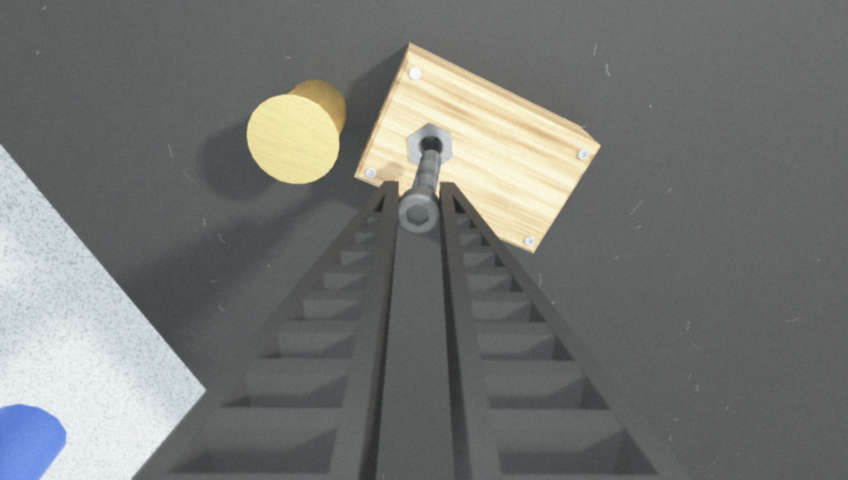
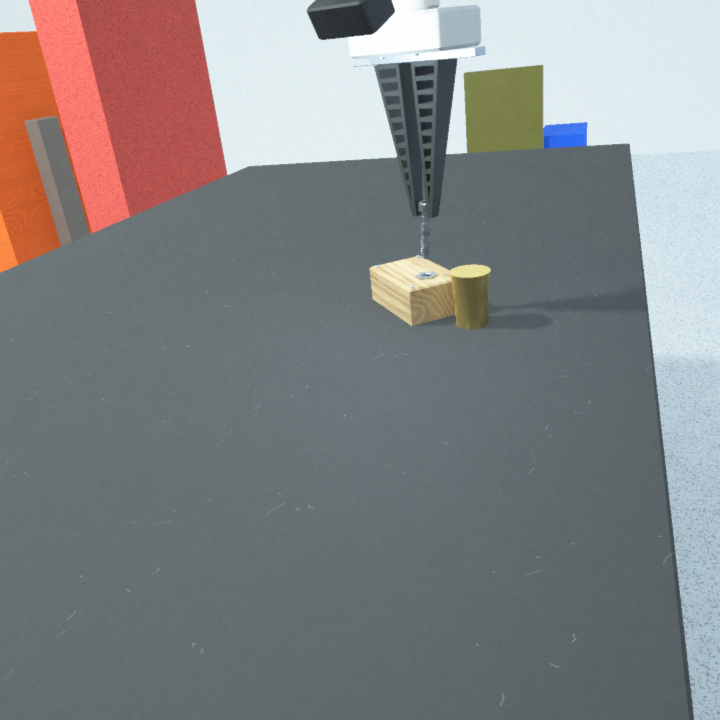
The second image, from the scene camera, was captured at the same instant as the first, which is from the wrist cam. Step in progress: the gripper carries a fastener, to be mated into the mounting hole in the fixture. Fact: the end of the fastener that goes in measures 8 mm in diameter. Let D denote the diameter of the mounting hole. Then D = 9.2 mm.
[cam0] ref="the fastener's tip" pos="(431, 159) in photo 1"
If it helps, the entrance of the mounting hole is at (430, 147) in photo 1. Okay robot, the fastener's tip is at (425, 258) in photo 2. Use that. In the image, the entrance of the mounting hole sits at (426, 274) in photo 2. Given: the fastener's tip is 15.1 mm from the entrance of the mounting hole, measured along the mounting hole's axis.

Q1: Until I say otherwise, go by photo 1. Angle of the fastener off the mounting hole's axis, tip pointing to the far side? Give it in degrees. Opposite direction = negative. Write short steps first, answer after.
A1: Tip at (431, 159)
30 mm back along its center line: (423, 189)
If it were straight, that would be at (432, 189)
The difference has a component of 0.1 px to the far side
At about 2.93 px/mm, that's 0.1 / 2.93 = 0.0 mm
Its rear end leans asin(0.0 / 30) = 0° that way
So: 0
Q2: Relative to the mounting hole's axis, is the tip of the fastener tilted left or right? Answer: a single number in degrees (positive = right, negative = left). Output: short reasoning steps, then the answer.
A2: Tip at (431, 159)
30 mm back along its center line: (423, 189)
If it were straight, that would be at (432, 189)
The difference has a component of 8.9 px left
At about 3.14 px/mm, that's 8.9 / 3.14 = 2.8 mm
Its rear end leans asin(2.8 / 30) = 5° that way, so its tip points right
So: 5
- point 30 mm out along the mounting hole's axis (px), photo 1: (432, 173)
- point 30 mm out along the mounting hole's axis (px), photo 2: (424, 241)
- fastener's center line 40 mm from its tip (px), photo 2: (425, 213)
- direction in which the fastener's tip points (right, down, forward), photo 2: [0.03, 0.88, 0.47]
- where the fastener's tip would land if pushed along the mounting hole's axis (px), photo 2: (426, 274)
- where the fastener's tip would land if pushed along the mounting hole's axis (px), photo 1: (430, 147)
